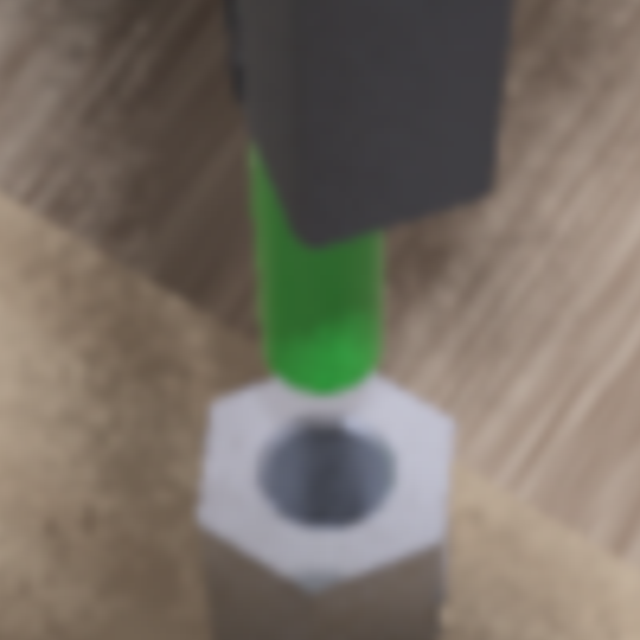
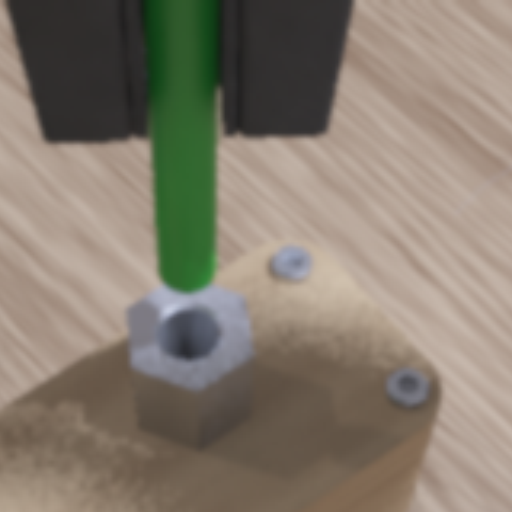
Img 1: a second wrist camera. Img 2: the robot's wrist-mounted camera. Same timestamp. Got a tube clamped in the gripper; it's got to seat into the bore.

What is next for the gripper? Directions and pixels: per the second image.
It's lined up and straight, so slide it straight in.
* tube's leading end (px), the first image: [322, 345]
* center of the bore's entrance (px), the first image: [326, 470]
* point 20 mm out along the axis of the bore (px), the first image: [318, 227]
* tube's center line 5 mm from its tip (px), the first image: [320, 282]
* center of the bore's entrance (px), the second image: [189, 331]
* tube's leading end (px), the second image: [186, 269]
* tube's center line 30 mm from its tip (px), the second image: [181, 35]
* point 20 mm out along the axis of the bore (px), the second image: [184, 209]
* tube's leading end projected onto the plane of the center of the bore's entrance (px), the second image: [189, 331]
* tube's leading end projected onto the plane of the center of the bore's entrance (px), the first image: [326, 470]
